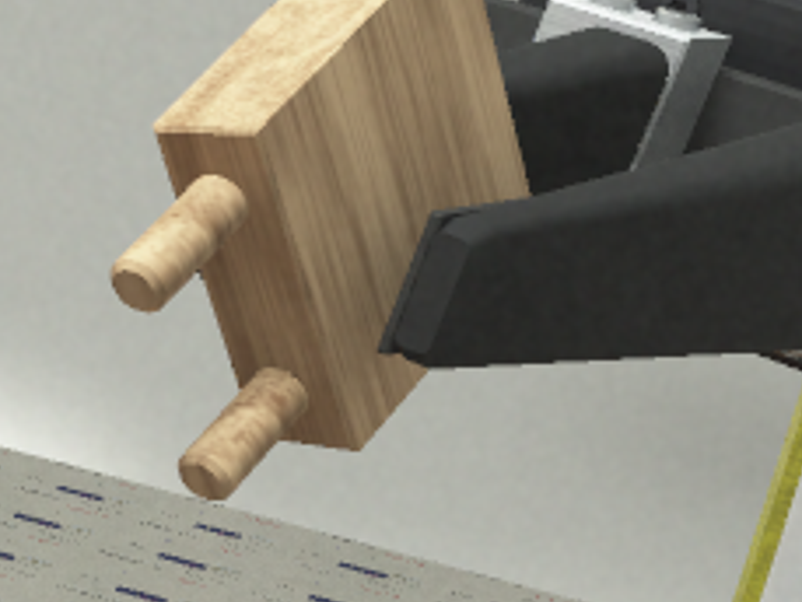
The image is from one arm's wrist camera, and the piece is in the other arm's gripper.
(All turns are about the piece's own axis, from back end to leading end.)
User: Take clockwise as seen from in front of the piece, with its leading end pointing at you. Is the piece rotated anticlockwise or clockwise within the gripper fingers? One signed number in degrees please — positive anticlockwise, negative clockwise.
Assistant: 20

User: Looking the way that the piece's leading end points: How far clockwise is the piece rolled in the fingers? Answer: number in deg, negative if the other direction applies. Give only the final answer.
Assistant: 20
